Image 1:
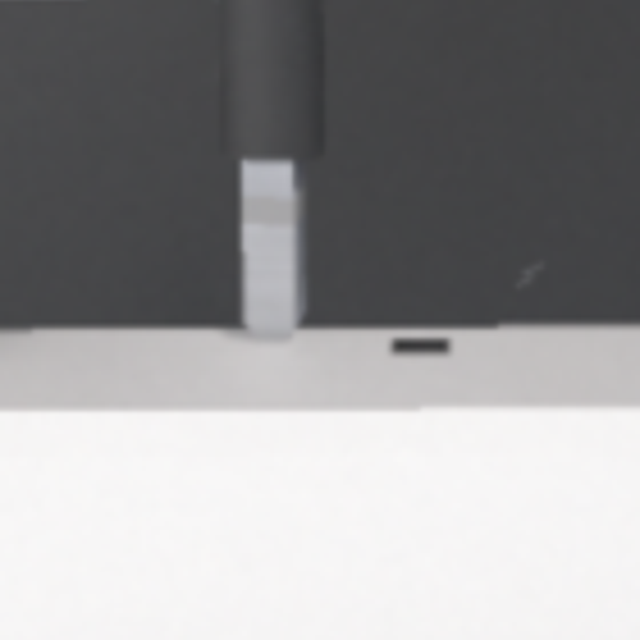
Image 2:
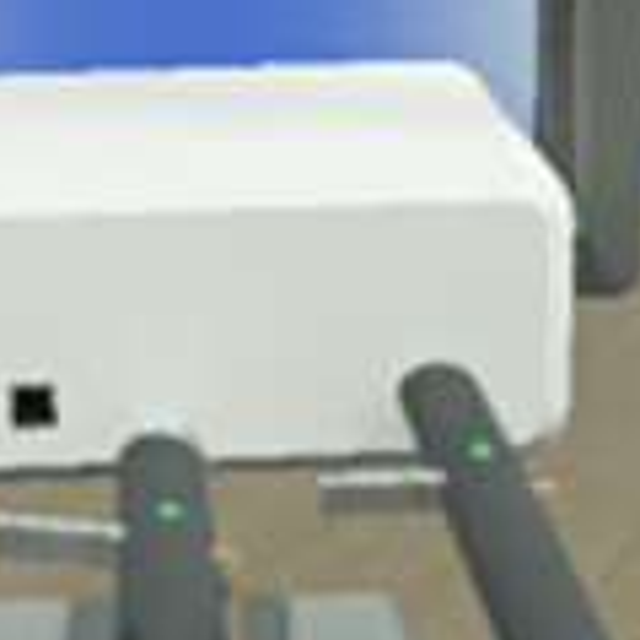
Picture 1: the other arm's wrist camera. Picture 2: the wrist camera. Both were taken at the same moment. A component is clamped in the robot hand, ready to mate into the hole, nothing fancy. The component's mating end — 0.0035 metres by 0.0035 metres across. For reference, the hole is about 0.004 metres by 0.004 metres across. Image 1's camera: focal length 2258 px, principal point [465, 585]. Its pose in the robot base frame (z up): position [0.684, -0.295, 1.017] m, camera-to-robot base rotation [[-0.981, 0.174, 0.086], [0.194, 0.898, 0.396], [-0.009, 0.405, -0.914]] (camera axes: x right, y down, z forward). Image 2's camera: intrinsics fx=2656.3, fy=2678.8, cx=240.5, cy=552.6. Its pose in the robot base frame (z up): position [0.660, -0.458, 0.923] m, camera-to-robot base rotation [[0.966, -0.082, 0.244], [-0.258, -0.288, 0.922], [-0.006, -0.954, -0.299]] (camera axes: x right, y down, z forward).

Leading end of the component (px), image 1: [276, 335]
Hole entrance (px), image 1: [420, 345]
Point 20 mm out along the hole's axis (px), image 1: [417, 49]
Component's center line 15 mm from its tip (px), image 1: [271, 121]
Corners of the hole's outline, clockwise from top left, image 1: [392, 338], [449, 338], [449, 353], [390, 353]
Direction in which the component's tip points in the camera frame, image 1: [-0.02, 0.91, 0.42]
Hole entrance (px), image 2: [33, 406]
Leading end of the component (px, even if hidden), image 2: [156, 425]
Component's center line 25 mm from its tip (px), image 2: [162, 505]
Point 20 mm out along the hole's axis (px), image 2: [32, 488]
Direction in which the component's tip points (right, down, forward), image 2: [-0.05, -0.28, 0.96]
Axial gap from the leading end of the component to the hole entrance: 0 mm
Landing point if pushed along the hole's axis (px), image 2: [156, 424]
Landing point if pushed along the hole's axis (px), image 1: [276, 339]
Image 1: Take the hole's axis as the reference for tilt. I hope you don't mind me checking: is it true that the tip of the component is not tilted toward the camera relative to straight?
Yes
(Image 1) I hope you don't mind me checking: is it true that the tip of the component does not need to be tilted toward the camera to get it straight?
No
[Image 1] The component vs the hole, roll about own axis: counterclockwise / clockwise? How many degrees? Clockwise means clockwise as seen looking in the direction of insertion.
Hard to tell from this view: somewhere between 30 degrees clockwise and 1 degree counterclockwise. A closer look or another angle would help.
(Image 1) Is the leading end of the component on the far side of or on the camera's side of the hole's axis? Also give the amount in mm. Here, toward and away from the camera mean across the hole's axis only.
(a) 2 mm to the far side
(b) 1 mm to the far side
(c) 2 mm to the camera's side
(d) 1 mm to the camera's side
a
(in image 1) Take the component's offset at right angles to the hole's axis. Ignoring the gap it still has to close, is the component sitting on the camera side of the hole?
No
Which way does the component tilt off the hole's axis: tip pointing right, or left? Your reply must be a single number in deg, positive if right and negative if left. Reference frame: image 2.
1
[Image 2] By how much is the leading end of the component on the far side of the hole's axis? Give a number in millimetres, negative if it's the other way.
2
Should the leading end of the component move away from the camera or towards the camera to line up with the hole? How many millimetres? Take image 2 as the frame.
2 mm towards
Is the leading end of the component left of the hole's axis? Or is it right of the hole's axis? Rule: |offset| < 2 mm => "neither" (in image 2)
Right
